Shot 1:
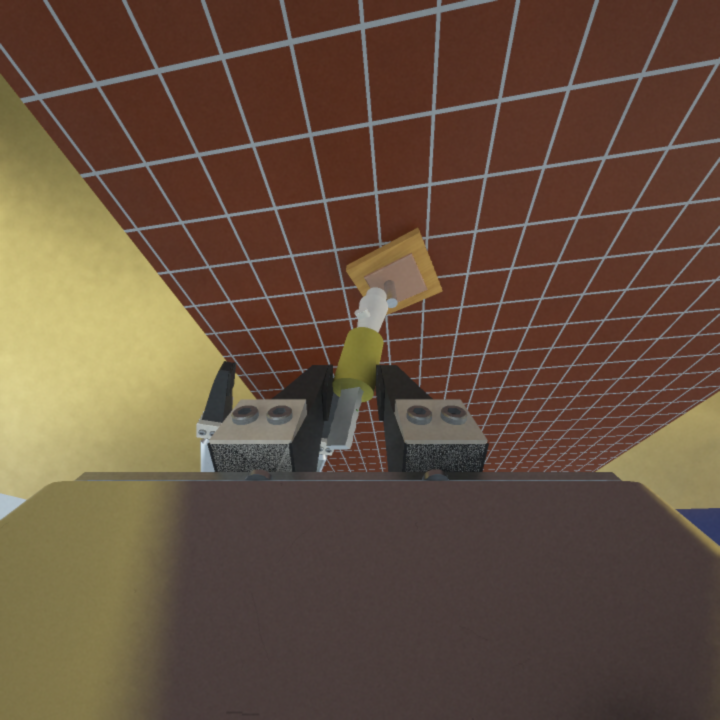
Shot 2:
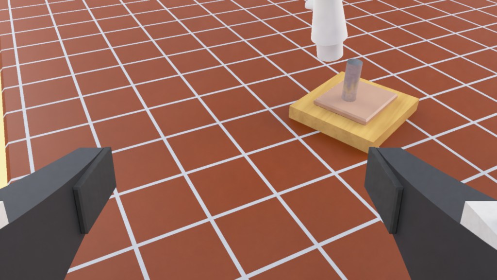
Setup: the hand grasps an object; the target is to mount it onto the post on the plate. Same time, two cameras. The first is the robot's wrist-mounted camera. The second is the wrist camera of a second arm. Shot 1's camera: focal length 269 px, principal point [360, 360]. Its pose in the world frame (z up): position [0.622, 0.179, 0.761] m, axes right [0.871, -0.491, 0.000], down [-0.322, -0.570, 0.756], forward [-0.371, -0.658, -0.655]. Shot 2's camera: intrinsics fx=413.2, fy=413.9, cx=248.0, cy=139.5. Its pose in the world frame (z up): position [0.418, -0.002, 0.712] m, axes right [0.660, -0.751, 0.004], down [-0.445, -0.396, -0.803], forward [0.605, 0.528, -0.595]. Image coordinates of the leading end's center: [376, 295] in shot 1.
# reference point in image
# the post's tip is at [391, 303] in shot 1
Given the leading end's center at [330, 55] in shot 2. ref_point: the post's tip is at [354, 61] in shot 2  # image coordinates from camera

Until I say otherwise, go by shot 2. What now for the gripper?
Swing the object's tail end 8 deg right and 8 deg farther from the camera, pivoting on its leading end. Shift the object 12.0 mm right. Then slide it straight on.
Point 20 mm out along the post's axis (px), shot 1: [394, 324]
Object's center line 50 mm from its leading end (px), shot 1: [360, 359]
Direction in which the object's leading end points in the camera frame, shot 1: [0.19, -0.76, 0.62]
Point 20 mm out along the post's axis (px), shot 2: [361, 21]
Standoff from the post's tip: 1.9 mm
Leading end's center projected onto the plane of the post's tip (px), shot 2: [329, 58]
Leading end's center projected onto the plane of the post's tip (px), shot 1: [376, 293]
